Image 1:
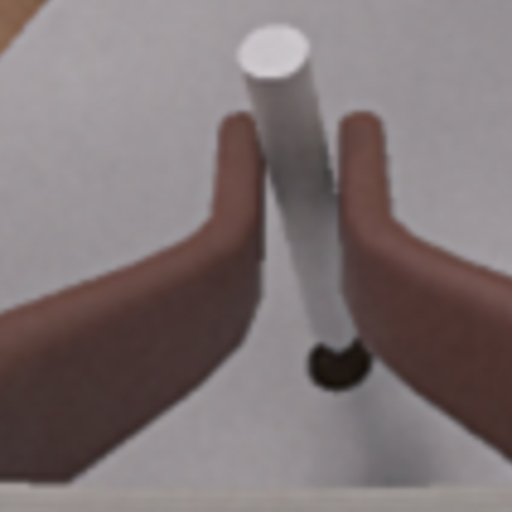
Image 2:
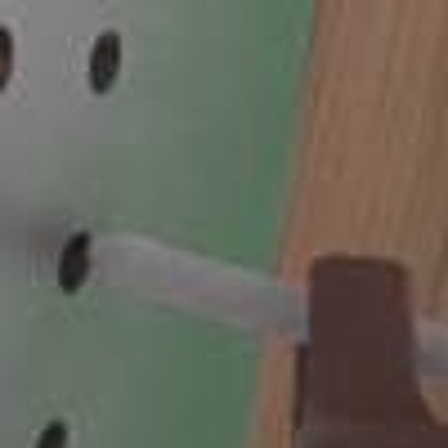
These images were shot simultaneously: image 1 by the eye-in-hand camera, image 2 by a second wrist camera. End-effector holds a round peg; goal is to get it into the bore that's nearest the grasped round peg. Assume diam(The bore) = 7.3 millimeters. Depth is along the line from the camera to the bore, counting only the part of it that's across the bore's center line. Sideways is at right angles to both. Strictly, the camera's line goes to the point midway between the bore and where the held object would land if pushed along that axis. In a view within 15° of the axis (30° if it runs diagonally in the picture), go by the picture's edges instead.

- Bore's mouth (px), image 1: (339, 362)
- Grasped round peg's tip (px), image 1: (338, 337)
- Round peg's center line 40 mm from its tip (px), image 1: (285, 103)
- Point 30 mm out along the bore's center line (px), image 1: (285, 194)
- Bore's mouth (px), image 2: (75, 262)
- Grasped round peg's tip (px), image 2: (93, 250)
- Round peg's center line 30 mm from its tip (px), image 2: (356, 330)
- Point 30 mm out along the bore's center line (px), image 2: (343, 329)
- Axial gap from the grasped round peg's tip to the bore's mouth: 0.7 mm
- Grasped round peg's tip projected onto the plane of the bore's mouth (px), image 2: (87, 248)
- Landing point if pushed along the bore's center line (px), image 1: (339, 341)
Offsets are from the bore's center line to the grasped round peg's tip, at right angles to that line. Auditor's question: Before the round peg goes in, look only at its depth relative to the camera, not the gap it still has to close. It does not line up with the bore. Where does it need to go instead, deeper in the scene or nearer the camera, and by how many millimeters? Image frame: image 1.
Nearer the camera, 2.6 mm
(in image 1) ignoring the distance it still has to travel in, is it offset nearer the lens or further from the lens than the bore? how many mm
further from the lens, 2.6 mm
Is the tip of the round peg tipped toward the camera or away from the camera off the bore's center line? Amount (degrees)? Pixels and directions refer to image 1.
Away, 3°
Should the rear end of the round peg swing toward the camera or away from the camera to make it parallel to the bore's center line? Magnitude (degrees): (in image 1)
Away, 3°
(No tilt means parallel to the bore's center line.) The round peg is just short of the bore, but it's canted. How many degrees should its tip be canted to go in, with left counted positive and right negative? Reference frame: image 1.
-2°
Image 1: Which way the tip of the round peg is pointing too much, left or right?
It points too much to the left.
